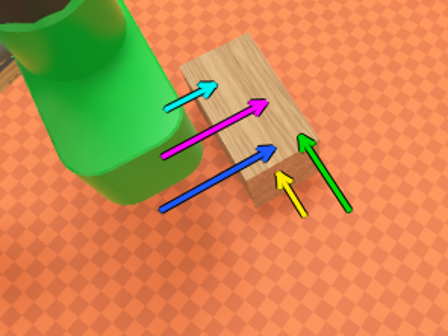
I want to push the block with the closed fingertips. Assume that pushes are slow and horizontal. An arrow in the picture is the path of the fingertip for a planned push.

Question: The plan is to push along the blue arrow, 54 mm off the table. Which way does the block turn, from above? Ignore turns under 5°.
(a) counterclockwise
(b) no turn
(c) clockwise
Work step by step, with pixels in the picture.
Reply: The push goes from (161, 210) to (272, 148).
In the picture, it goes mostly right.
The center of mass is at (252, 122). Projected to the push's height, it's at (248, 106).
The push's line passes below the center of mass.
Pushing right, below the center of mass, turns it counterclockwise.
Answer: a
